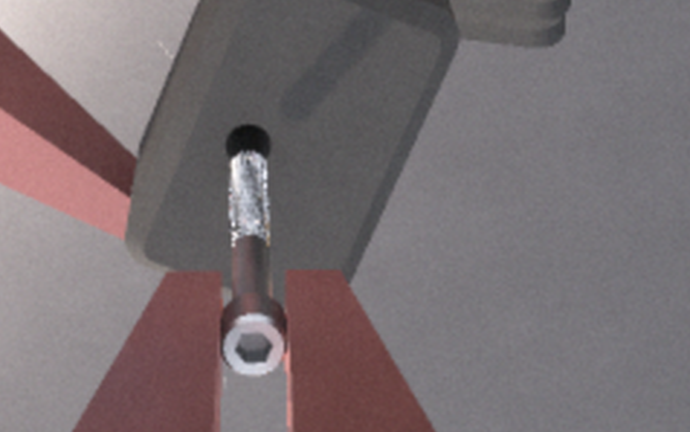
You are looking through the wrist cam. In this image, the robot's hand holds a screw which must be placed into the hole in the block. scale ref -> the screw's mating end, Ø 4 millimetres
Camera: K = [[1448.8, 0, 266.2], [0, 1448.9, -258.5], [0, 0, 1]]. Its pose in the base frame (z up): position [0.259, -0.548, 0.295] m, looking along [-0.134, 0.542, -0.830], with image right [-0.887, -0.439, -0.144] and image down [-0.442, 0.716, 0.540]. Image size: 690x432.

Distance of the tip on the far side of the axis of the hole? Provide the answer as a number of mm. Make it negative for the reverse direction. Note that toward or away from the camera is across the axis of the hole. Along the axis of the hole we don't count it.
+1.8
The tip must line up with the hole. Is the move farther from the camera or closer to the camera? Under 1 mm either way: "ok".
closer
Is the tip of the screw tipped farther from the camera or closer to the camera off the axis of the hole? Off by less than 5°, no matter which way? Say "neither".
neither
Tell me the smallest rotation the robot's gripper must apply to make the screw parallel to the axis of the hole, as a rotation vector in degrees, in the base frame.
[-1, 1, 0]
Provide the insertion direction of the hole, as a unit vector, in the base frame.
[-0.03, 0.38, -0.92]
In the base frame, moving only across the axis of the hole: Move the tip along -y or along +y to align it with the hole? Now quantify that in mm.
-y, 1.5 mm
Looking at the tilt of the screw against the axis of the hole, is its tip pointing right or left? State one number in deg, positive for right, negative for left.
-1
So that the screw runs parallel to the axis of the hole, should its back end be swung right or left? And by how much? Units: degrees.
left, 1°
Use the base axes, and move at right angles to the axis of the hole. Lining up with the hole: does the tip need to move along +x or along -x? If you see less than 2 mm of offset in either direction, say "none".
none
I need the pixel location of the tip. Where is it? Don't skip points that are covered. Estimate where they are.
(247, 166)
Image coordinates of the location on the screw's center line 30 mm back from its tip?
(253, 328)
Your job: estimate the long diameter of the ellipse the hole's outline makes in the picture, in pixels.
47 px
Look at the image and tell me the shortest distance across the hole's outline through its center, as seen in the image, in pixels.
43 px
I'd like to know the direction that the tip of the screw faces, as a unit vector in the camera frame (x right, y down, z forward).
[-0.03, -0.21, 0.98]
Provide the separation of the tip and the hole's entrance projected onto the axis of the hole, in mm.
1.3 mm
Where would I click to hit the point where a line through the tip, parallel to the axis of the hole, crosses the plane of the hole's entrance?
(248, 160)
